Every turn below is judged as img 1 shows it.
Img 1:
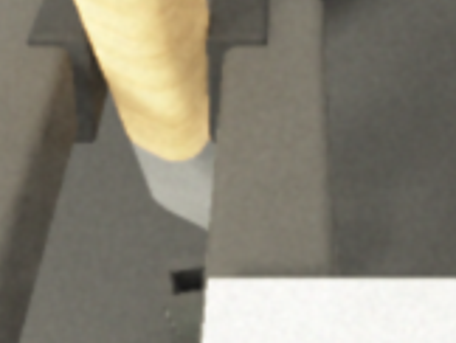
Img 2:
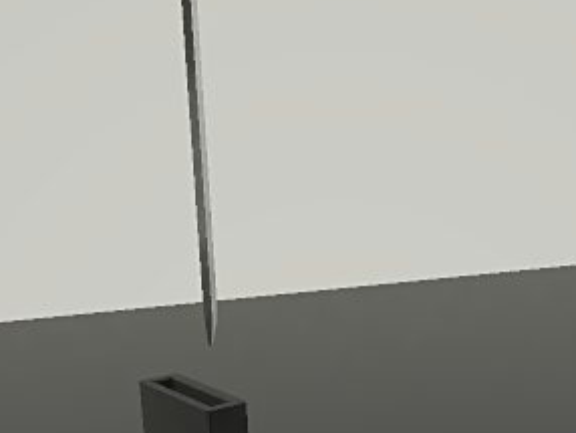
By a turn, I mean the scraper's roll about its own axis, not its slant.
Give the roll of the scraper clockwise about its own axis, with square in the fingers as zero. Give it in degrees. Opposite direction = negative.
26
